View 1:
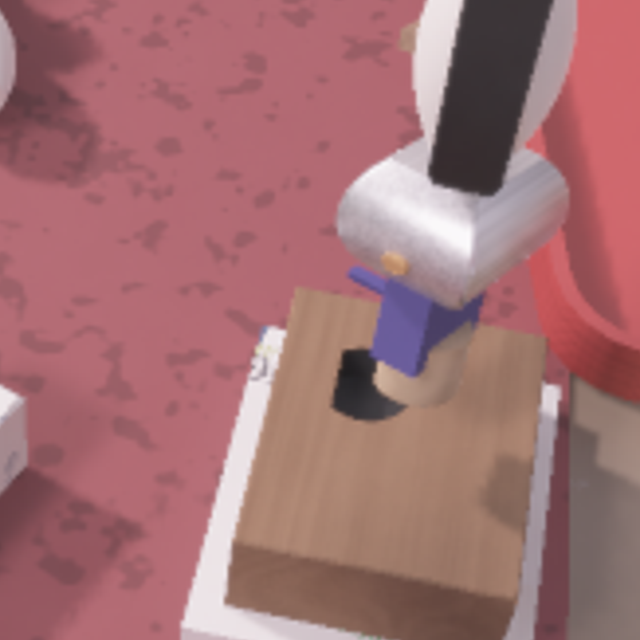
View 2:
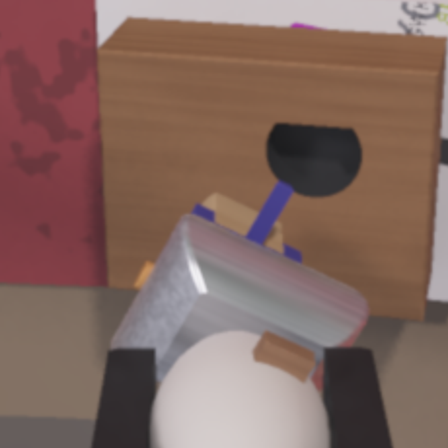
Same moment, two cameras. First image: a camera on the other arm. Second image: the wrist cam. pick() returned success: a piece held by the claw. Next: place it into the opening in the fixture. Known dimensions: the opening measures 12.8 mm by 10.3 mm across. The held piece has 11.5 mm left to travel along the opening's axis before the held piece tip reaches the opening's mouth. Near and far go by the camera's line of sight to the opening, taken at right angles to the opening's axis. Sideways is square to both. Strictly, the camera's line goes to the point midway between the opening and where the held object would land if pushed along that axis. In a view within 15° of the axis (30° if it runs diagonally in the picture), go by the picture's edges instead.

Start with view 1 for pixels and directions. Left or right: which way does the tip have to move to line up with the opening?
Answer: left
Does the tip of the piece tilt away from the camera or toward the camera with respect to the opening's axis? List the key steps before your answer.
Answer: If it were straight, the piece would be seen about 41° from end-on
It's seen about 54° from end-on
Its tail end leans 54 - 41 = 13° away from the camera, so its tip points toward the camera
=> toward
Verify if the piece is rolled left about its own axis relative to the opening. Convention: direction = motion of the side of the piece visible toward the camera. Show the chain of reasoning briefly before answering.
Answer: Across its tip, its midline runs from (387, 365) to (442, 396)
Matched to the opening, that would run from (381, 373) to (447, 387)
So it's rolled about 28° left
=> yes
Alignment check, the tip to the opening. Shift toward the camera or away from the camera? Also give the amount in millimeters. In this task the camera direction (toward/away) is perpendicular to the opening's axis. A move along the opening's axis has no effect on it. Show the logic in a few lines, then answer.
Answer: View 1: tip at (414, 380), opening at (365, 384)
View 2: tip at (236, 226), opening at (313, 153)
Let g be the gap along the axis, d the offset away from view 1's camera, and s the offset to the right in view 1
s ≈ 6.0 mm
In view 1 it looks 1.7 mm out along the axis: 0.66 g + 0.76 d - 0.02 s = 1.7
In view 2 it looks -5.4 mm across the axis (right is positive): 0.95 d + 0.31 s = -5.4
Solving: g = 11.6 mm, d = -7.6 mm
=> away, 7.6 mm
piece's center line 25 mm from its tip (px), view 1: (455, 209)
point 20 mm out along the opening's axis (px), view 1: (387, 280)
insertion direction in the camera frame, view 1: [-0.10, 0.63, 0.77]
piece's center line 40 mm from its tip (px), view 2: (240, 406)
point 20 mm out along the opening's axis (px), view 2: (286, 219)
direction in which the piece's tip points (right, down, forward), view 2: [0.02, -0.43, 0.90]
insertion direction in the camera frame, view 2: [0.24, -0.41, 0.88]
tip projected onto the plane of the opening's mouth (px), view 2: (254, 189)
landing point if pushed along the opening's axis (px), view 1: (400, 437)
